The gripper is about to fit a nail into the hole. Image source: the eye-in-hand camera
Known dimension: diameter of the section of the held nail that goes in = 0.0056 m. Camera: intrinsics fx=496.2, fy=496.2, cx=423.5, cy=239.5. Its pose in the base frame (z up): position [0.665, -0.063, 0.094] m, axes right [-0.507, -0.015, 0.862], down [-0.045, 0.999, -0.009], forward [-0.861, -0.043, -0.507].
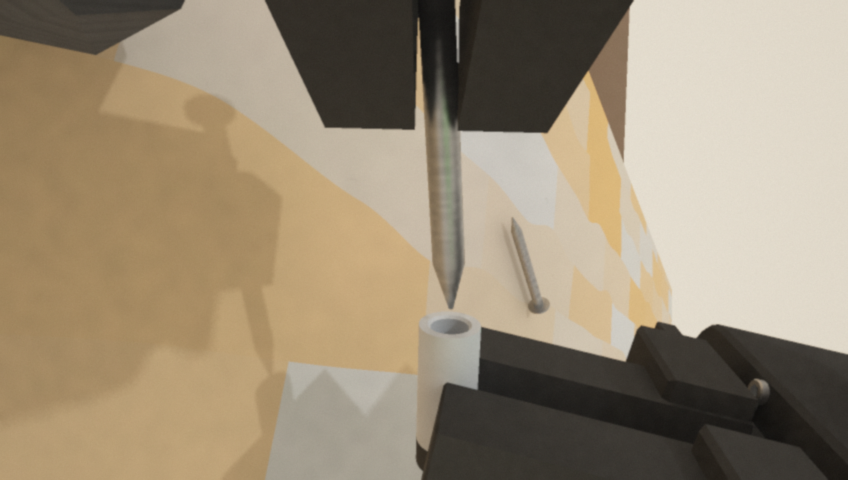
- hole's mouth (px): [449, 324]
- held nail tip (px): [450, 308]
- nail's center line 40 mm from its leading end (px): [439, 69]
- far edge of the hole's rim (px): [450, 316]
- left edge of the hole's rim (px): [430, 323]
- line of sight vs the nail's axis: 66°
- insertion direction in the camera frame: [-0.02, 0.96, 0.27]
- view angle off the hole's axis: 65°
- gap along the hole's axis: 3.0 mm
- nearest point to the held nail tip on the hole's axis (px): [450, 308]
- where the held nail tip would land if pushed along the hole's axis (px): [450, 324]
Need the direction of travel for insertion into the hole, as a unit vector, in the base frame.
[-0.26, 0.95, -0.17]
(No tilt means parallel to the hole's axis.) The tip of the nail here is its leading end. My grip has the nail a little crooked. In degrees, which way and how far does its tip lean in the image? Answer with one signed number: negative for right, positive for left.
-5°
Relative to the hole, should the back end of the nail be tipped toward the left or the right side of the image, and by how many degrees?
Toward the right side, 5 degrees
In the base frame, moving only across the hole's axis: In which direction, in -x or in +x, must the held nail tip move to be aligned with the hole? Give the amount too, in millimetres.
+x, 0.1 mm
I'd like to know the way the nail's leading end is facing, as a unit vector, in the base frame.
[-0.31, 0.95, -0.10]
